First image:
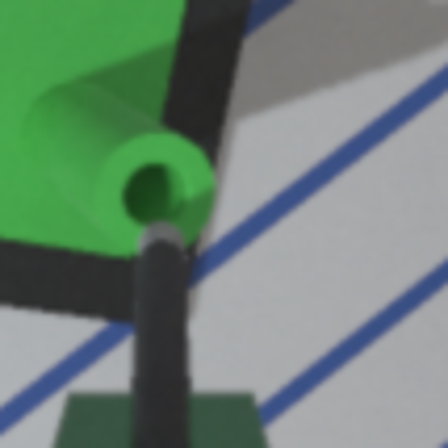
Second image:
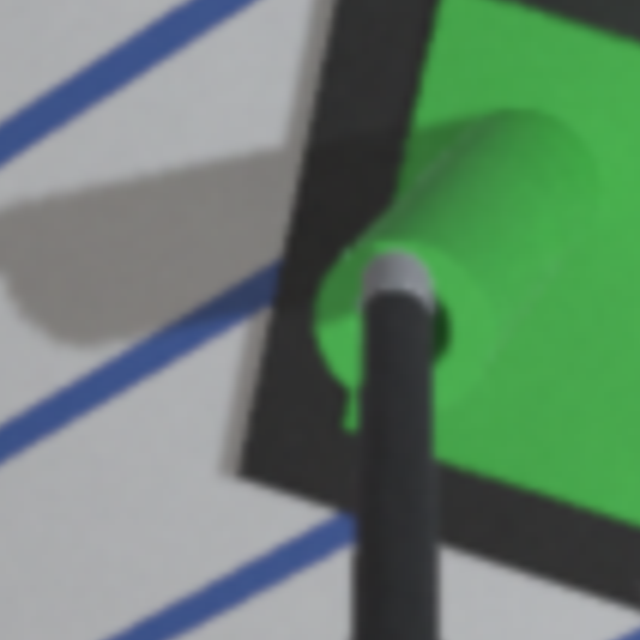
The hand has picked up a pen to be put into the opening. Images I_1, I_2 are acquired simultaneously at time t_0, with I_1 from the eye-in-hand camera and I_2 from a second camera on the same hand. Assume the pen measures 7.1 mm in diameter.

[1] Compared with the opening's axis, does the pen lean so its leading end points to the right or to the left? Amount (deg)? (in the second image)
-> left, 16°
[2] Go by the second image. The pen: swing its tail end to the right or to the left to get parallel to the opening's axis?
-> left
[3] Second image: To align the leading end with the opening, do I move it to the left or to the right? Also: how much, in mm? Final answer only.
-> left, 0.6 mm
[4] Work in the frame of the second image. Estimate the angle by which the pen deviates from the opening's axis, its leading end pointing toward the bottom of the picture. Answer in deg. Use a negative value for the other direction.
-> -1
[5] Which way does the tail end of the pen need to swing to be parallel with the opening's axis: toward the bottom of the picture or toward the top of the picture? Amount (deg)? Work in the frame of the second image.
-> up, 1°
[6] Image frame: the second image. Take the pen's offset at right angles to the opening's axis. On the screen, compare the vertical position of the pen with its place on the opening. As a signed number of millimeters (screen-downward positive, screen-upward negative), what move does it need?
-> +6.6 mm
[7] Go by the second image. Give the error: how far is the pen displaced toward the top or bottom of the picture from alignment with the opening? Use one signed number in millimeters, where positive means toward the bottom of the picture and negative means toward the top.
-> -6.6 mm
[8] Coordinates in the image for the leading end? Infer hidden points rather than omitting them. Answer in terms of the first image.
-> (161, 243)
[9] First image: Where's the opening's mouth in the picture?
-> (156, 195)
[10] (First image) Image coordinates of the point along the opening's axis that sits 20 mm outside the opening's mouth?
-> (194, 223)
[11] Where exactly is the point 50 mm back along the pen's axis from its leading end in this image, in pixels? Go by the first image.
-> (161, 334)
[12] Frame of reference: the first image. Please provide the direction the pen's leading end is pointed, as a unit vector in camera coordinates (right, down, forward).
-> [-0.08, -0.28, 0.96]
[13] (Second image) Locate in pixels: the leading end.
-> (396, 280)
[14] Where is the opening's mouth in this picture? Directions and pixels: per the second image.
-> (403, 327)
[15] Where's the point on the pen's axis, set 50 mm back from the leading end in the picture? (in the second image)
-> (395, 476)
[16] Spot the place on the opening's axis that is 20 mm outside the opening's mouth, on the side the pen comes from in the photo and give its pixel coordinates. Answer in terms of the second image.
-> (347, 394)
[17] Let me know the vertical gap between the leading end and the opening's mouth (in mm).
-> 4.2 mm
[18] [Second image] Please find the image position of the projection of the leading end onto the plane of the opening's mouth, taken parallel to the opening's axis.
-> (407, 267)
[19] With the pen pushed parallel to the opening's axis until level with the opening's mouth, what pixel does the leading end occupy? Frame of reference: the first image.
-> (153, 237)
